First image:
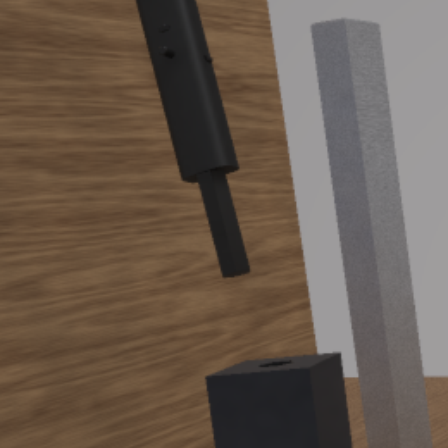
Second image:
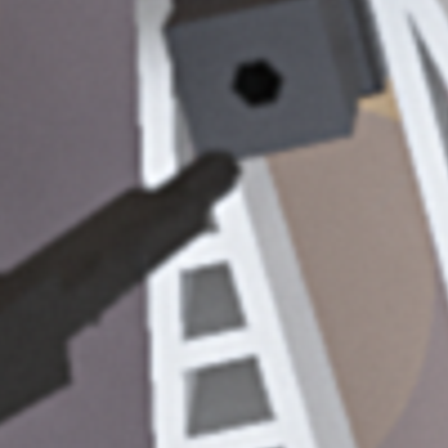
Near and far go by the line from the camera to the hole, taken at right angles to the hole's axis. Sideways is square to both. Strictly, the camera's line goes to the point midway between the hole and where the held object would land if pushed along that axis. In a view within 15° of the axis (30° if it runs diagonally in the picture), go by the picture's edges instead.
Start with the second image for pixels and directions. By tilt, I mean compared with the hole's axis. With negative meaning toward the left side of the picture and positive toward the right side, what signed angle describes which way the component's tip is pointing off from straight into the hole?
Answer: +13°
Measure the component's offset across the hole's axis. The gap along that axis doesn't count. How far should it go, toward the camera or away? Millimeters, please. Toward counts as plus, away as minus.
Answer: +3.5 mm
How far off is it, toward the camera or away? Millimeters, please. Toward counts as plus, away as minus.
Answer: -3.5 mm
